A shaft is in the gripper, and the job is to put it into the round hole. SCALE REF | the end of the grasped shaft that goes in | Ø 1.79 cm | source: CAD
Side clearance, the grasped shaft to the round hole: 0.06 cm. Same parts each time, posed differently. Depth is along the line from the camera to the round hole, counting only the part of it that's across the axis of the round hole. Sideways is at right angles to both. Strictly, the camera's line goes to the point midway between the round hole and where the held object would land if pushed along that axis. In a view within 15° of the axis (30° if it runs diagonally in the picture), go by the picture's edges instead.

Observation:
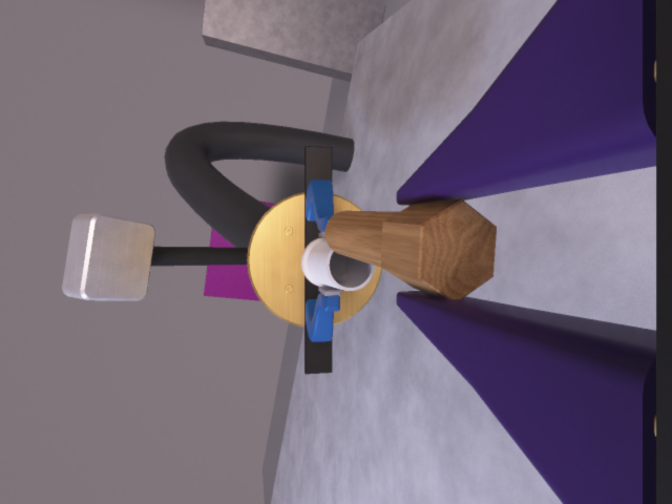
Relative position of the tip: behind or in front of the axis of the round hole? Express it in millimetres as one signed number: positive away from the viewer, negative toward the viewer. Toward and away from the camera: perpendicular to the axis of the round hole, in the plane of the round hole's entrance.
-3.5
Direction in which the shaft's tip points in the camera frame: [-0.34, -0.10, 0.94]

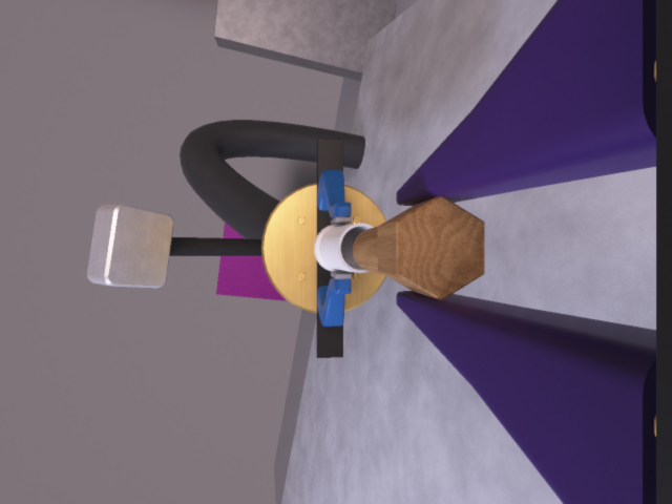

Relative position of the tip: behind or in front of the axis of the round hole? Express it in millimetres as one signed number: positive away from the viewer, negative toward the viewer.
2.2
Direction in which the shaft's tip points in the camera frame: [-0.12, 0.01, 0.99]

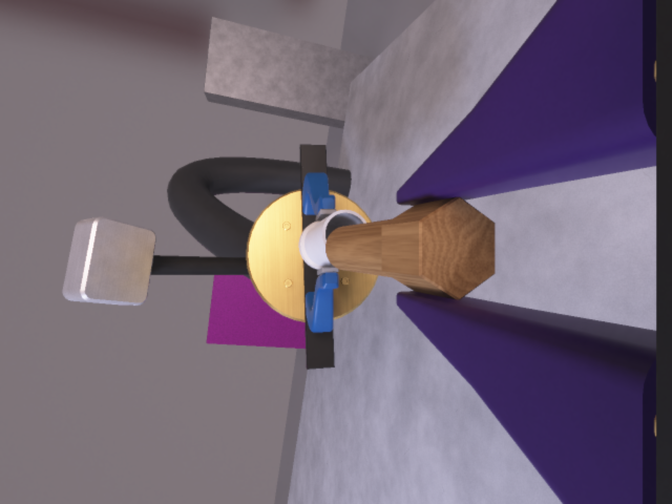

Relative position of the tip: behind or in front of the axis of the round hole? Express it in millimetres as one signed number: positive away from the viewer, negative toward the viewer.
-4.4
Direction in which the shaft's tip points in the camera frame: [-0.33, 0.00, 0.94]

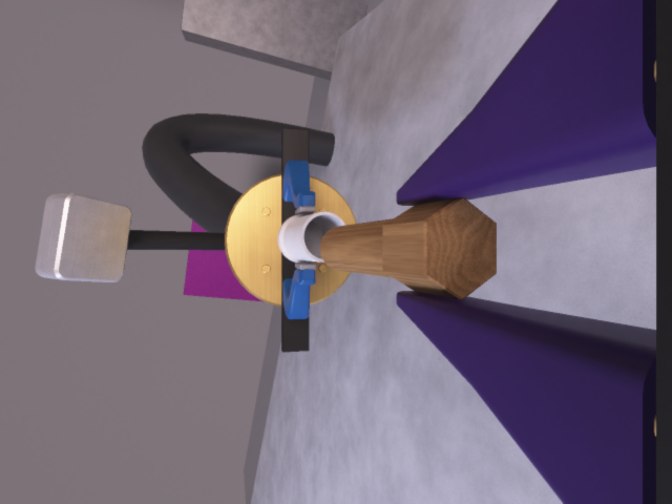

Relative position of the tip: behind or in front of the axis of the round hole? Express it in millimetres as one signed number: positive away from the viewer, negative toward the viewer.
2.2
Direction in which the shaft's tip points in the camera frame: [-0.38, 0.00, 0.93]

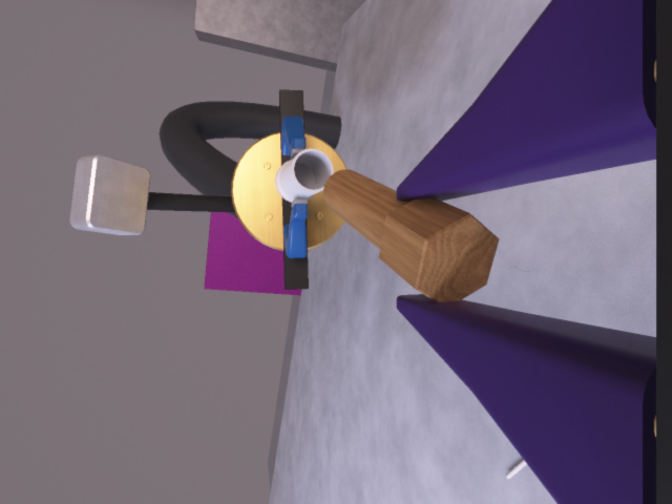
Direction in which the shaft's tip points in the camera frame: [-0.35, -0.35, 0.87]

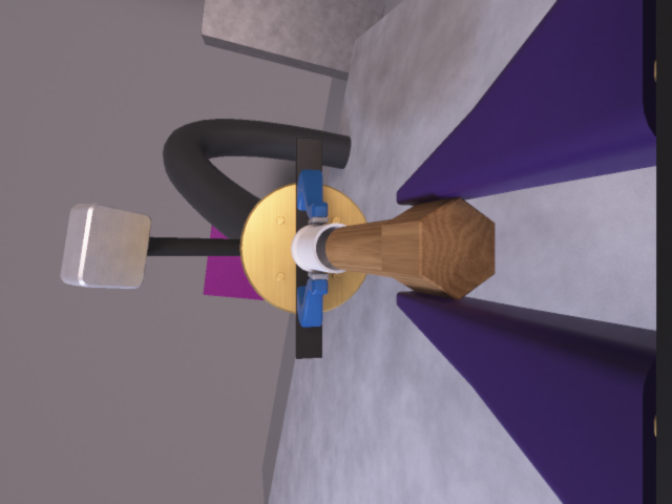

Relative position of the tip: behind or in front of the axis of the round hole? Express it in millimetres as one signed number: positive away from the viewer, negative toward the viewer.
0.0
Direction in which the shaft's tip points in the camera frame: [-0.33, 0.00, 0.94]

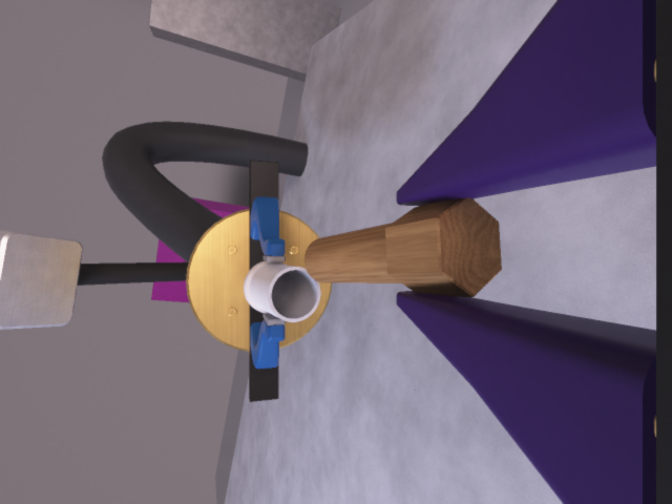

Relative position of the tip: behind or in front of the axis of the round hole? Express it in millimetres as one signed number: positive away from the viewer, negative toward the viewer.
8.1
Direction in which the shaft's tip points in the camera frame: [-0.50, 0.07, 0.86]

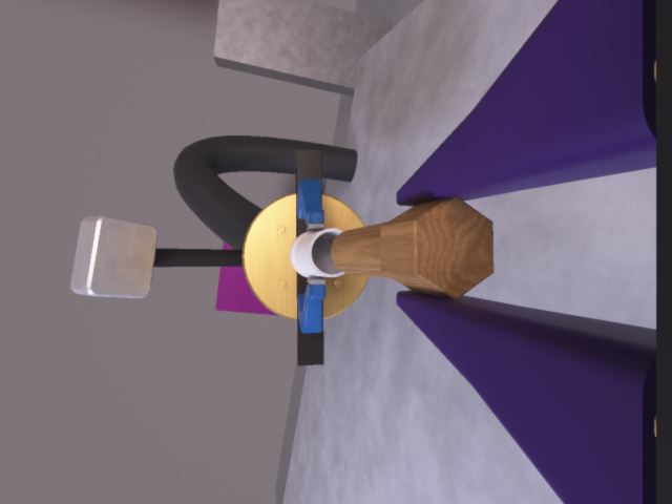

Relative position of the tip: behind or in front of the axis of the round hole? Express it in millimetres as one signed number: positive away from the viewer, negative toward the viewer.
3.5
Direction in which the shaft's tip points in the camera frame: [-0.29, 0.02, 0.96]
